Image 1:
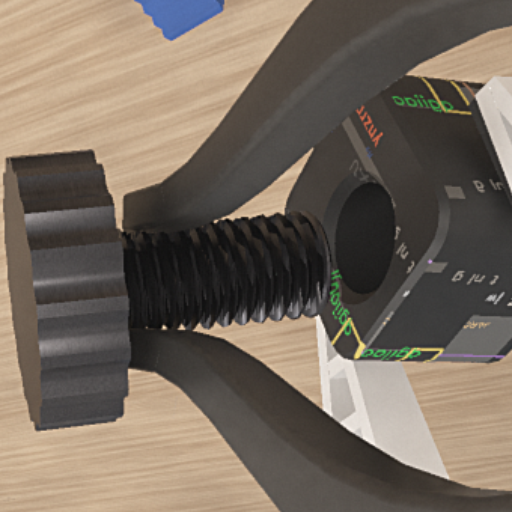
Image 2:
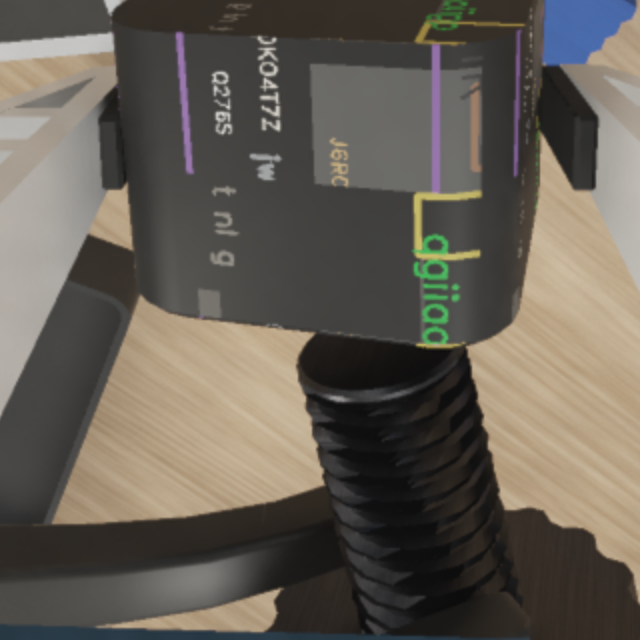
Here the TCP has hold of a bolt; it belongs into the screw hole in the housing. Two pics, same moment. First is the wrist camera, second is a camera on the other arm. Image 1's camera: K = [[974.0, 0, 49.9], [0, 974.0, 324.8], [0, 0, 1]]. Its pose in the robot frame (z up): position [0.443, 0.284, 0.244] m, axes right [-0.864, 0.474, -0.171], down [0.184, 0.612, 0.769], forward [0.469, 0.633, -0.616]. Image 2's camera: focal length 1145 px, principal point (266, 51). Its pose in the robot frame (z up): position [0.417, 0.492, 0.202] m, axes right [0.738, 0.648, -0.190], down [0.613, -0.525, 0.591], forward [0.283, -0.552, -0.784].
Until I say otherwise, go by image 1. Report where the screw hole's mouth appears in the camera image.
(355, 237)
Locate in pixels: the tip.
(311, 263)
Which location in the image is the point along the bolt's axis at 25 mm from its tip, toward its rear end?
(177, 277)
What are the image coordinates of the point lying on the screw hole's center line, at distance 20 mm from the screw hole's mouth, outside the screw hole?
(256, 232)
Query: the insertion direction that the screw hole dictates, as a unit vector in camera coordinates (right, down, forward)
[0.96, 0.03, 0.26]
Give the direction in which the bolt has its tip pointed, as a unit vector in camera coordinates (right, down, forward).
[0.99, -0.11, 0.12]
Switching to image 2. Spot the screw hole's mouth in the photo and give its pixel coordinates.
(353, 256)
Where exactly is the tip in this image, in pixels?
(378, 344)
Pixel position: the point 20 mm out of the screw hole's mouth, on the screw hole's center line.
(357, 405)
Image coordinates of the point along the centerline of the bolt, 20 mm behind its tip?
(414, 496)
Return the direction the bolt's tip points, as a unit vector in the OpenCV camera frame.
[-0.23, -0.94, -0.24]
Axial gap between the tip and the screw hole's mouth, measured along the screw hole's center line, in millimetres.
8.7 mm
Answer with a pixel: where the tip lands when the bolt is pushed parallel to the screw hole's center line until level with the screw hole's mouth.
(377, 275)
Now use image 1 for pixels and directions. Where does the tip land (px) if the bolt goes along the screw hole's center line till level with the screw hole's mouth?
(353, 265)
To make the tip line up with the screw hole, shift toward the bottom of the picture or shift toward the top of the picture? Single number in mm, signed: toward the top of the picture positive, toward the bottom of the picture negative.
5.1
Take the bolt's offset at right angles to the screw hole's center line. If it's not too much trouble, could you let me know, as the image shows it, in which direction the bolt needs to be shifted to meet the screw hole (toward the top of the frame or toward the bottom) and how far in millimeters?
Toward the top of the frame, 5.1 mm
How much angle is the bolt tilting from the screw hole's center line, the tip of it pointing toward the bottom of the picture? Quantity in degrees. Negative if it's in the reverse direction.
-8.7
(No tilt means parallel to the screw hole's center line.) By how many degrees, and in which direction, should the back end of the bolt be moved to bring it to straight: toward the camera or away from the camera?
7.5°, toward the camera
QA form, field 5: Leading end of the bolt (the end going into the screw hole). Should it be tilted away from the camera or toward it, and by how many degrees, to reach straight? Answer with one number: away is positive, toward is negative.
7.5°
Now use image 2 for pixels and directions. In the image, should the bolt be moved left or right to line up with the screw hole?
Left
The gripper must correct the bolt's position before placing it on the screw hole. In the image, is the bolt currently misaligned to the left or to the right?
To the right
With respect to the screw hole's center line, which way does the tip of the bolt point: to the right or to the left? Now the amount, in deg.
Left, 10.9°
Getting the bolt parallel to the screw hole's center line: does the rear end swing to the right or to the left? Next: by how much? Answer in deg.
Left, 10.9°
